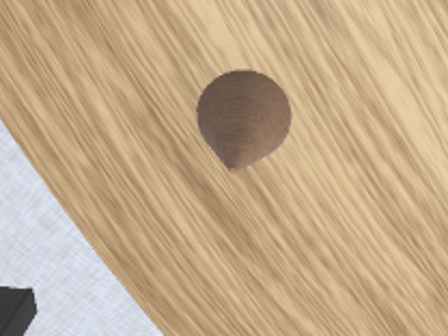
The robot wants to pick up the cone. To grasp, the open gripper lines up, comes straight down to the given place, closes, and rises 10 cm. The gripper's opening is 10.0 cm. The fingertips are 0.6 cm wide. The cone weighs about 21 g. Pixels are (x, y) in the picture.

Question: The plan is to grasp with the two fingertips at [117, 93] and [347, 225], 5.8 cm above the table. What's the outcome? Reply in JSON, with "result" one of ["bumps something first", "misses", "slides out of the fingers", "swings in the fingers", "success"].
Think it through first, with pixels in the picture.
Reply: Way in: clear.
The fingers overlap it by 0.9 cm from their tips.
Width at the pads: 0.7 cm
Once gripped, the pads press on it about 15° from head-on.
Weight: about 21 g
Center of mass: [241, 128], 0.0 cm horizontally from the middle of where it's gripped
The pads can hold that.
Answer: {"result": "success"}
